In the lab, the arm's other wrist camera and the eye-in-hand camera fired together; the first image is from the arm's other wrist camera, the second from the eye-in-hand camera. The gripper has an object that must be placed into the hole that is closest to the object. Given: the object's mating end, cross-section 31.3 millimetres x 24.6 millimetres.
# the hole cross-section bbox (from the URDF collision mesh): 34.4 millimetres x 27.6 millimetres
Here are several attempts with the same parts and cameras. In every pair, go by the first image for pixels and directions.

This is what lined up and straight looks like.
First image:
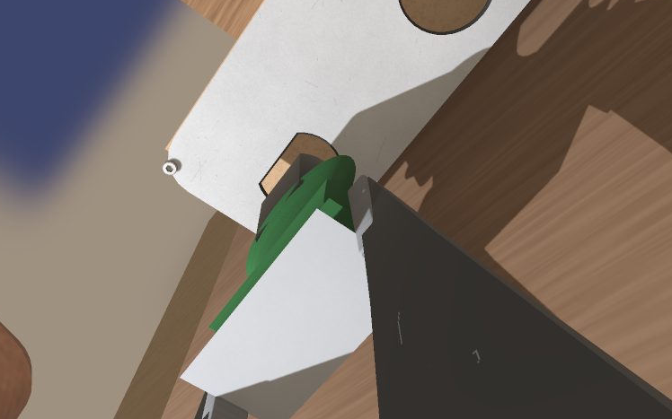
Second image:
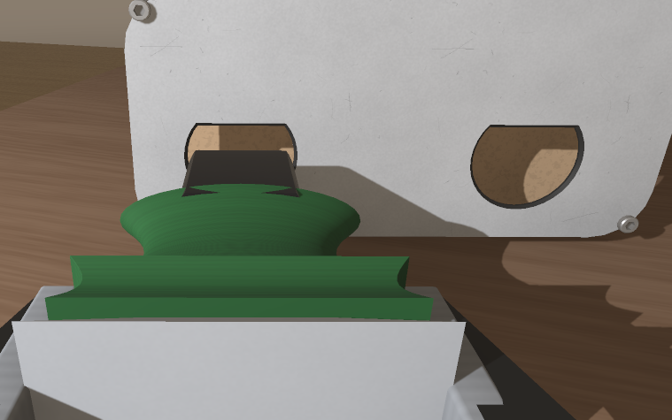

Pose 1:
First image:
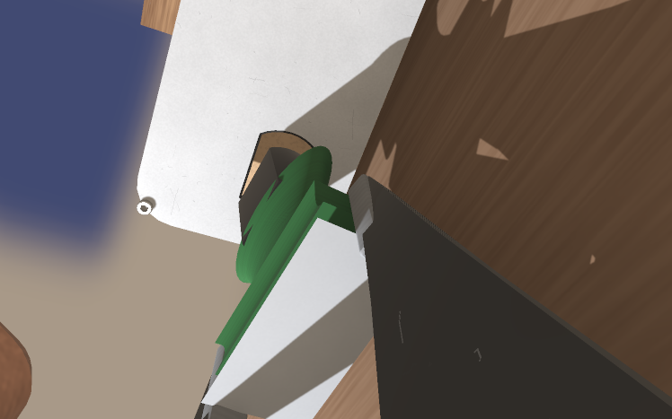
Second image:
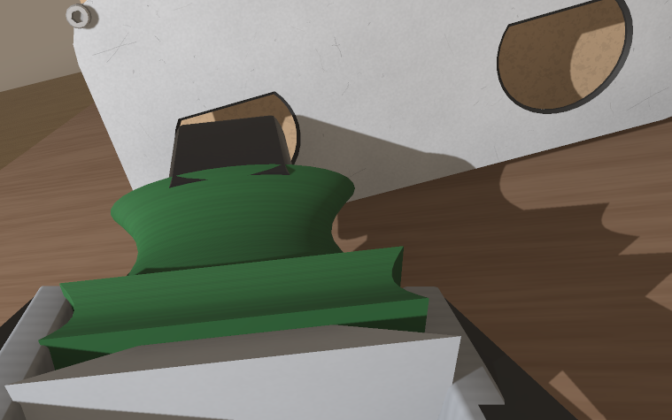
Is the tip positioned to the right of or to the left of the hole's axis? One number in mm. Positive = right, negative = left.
-1.2

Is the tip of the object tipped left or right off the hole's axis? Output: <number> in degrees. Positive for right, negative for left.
-7

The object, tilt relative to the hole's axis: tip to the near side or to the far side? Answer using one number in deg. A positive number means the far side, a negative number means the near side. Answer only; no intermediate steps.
-2

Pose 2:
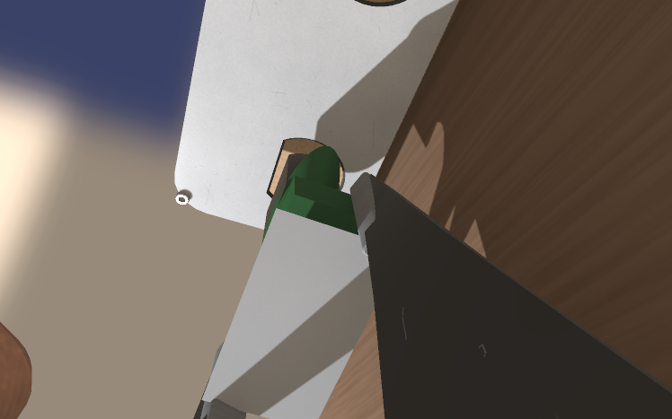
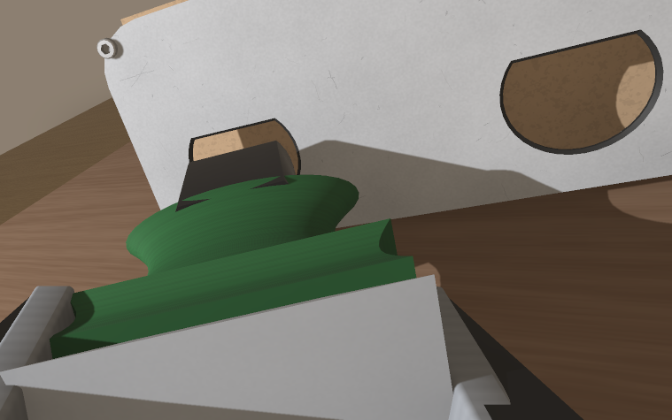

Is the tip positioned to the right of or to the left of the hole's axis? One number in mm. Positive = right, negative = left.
0.3

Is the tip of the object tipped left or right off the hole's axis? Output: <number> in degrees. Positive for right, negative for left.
-3

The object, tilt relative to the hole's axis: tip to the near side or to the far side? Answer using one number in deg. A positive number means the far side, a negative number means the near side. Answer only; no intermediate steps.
14

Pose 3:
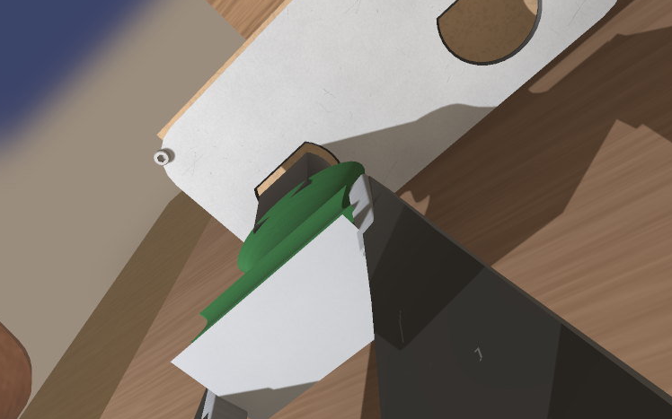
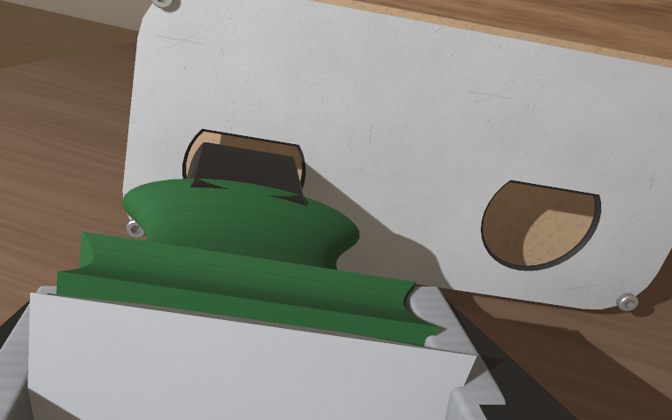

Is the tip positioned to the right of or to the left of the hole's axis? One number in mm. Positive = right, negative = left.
-0.2

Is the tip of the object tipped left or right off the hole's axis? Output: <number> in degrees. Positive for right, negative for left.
0

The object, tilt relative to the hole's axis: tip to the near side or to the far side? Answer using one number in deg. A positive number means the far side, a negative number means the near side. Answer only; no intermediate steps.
0

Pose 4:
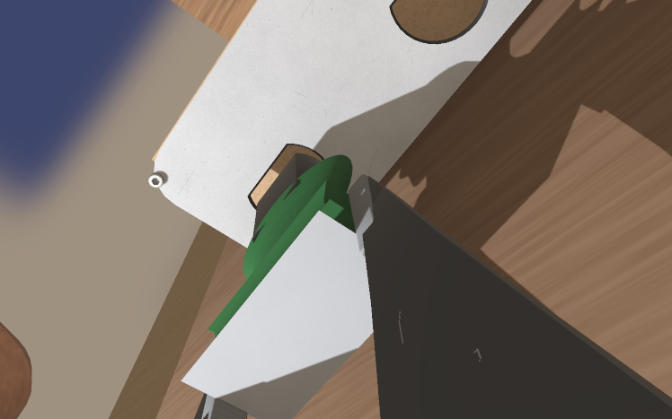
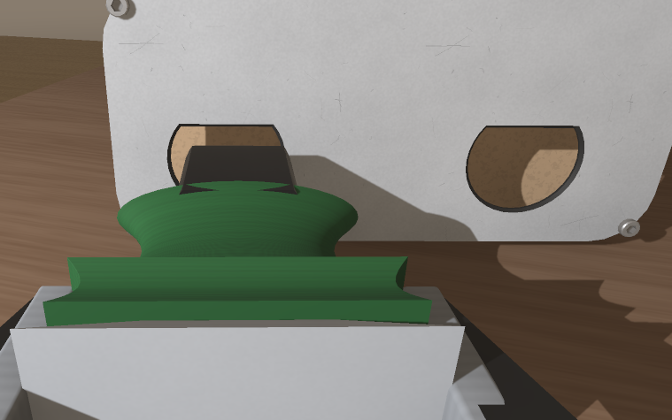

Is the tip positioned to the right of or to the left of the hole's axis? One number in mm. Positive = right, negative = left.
2.2

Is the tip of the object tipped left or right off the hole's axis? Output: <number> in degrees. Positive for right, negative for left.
-1

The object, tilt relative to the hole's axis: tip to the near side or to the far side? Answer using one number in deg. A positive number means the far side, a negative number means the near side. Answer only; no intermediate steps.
0
